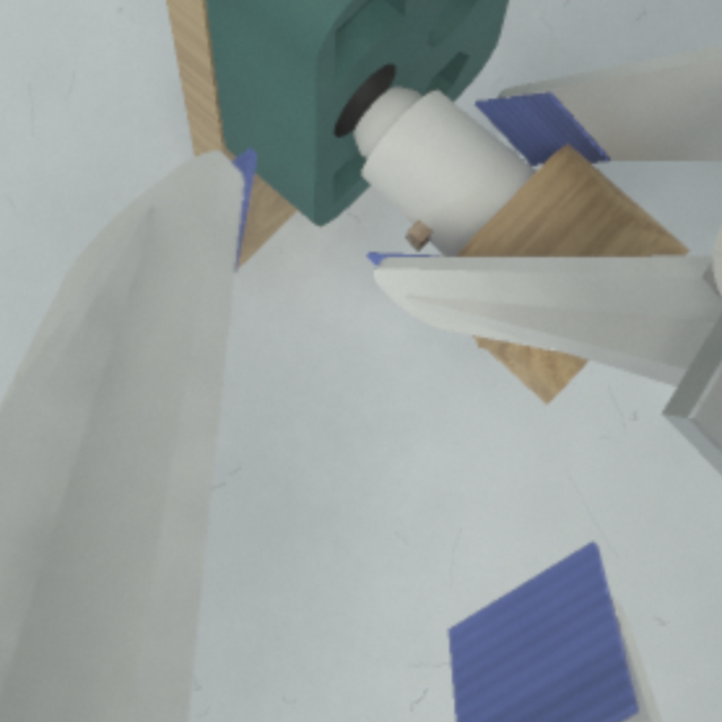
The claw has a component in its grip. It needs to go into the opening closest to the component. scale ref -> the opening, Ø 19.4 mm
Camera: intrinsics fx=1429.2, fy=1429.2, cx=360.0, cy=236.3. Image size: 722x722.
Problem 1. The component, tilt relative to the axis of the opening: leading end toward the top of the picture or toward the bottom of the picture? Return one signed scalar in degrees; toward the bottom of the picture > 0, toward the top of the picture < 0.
-2

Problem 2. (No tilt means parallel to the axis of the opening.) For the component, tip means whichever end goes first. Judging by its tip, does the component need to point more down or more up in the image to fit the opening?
down

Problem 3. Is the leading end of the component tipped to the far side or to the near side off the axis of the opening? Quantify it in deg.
3° to the near side

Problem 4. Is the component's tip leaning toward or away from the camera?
It's leaning toward the camera.
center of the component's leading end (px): (376, 111)
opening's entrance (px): (365, 100)
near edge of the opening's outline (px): (355, 91)
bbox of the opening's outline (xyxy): [334, 63, 396, 137]
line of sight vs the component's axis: 78°
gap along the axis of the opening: 3.6 mm
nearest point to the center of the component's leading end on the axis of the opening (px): (378, 111)
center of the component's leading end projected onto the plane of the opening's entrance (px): (363, 101)
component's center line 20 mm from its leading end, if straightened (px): (449, 172)
